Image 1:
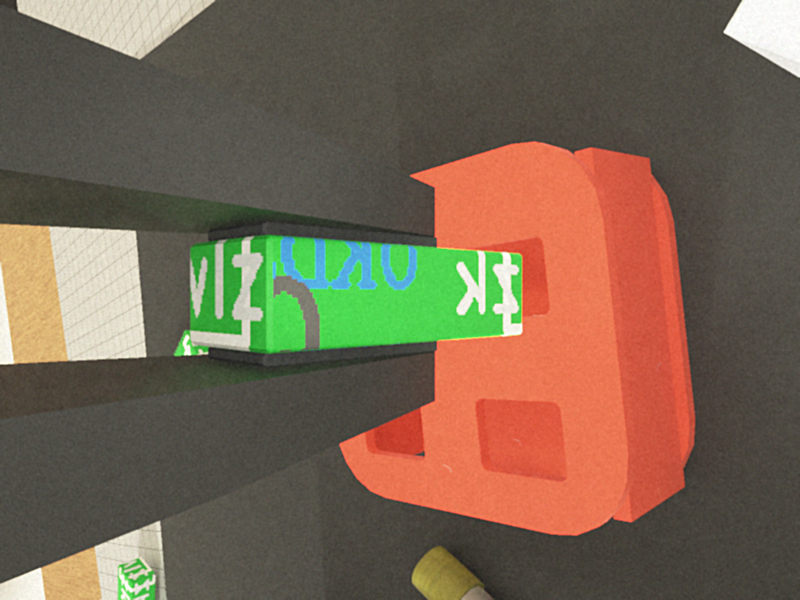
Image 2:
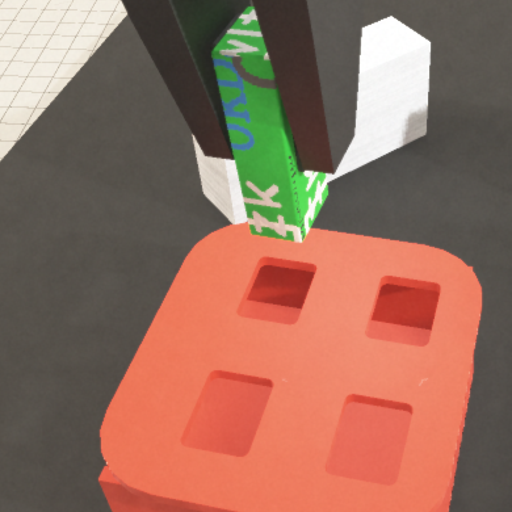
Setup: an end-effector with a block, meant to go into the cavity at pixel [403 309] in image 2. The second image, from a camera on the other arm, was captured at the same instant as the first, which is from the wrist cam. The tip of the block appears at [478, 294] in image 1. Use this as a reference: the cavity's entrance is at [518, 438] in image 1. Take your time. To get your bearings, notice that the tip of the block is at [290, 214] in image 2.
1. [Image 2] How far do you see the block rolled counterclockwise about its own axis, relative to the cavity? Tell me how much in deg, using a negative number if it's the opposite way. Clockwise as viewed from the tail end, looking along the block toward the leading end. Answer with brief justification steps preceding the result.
Across its leading end, its midline runs from [266, 210] to [314, 218]
Matched to the cavity, that would run from [266, 212] to [315, 216]
So it's rolled about 5° clockwise
=> -5

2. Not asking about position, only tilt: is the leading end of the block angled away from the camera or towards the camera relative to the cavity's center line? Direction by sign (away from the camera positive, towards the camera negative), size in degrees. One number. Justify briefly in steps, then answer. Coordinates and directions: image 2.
Leading end at [290, 214]
30 mm back along its center line: [268, 87]
If it were straight, that would be at [278, 90]
The difference has a component of 3.0 px away from the camera
At about 3.18 px/mm, that's 3.0 / 3.18 = 0.9 mm
Its tail end leans asin(0.9 / 30) = 2° that way, so its leading end points towards the camera
=> -2

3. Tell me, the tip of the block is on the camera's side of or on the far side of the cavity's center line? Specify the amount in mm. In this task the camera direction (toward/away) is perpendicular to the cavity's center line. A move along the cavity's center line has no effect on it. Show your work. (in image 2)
Image 2: leading end at [290, 214], cavity at [403, 309]
Image 1: leading end at [478, 294], cavity at [518, 438]
Let g be the gap along the axis, d the offset away from image 2's camera, and s the offset to the right in image 2
s ≈ -22.7 mm
In image 2 it looks 18.8 mm out along the axis: 0.67 g + 0.74 d + 0.07 s = 18.8
In image 1 it looks -2.3 mm out along the axis: 0.63 g - 0.77 d + 0.07 s = -2.3
Solving: g = 15.4 mm, d = 13.6 mm
=> far side, 13.6 mm

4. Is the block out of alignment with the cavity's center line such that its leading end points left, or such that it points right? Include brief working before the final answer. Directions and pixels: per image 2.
Leading end at [290, 214]
30 mm back along its center line: [268, 87]
If it were straight, that would be at [278, 90]
The difference has a component of 9.6 px left
At about 5.56 px/mm, that's 9.6 / 5.56 = 1.7 mm
Its tail end leans asin(1.7 / 30) = 3° that way, so its leading end points right
=> right

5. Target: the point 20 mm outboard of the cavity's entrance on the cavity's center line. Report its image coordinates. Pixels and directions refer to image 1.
[440, 467]

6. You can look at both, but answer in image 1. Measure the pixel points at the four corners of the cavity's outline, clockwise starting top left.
[474, 398], [559, 402], [568, 483], [481, 470]

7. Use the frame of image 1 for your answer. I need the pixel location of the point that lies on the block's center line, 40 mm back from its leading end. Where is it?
[237, 294]

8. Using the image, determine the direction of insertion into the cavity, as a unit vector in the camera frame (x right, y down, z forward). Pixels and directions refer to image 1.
[0.72, -0.06, 0.69]

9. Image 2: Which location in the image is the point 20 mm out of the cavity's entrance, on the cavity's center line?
[406, 240]

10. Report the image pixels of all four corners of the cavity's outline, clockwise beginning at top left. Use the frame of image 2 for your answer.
[382, 274], [442, 283], [427, 347], [363, 337]

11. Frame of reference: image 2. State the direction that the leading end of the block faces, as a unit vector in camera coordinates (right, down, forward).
[0.06, 0.70, 0.71]

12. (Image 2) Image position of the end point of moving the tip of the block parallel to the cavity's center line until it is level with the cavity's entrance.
[295, 267]

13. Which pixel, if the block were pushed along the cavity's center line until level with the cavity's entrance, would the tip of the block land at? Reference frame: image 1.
[537, 288]
